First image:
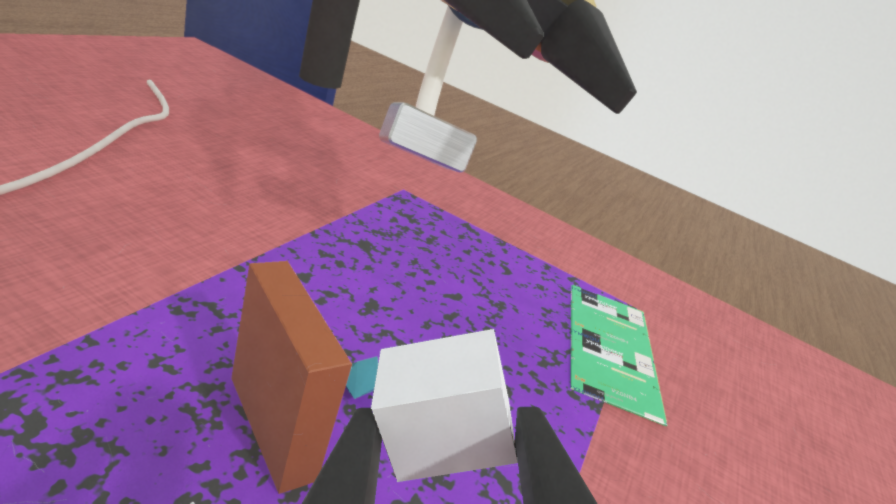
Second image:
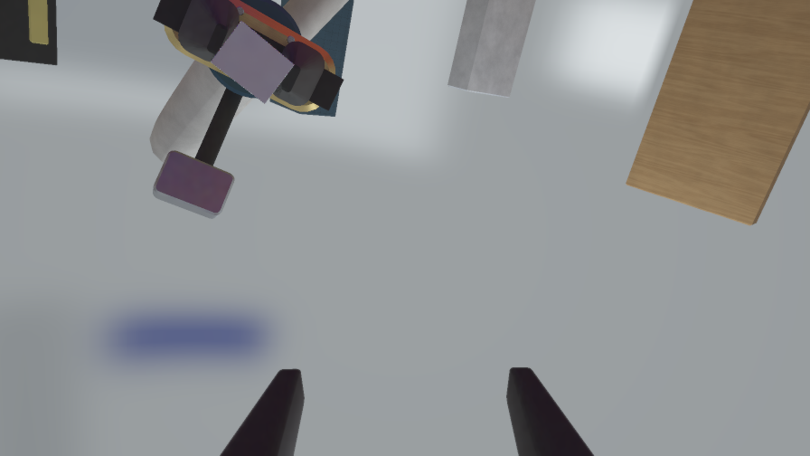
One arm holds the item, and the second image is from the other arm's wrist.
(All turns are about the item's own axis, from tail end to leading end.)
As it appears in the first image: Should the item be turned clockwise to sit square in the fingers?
yes

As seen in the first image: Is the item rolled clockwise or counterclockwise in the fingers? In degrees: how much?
counterclockwise, 12 degrees

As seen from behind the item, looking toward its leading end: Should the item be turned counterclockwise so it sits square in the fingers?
no

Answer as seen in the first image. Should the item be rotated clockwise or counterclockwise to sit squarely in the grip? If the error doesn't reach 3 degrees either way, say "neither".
clockwise
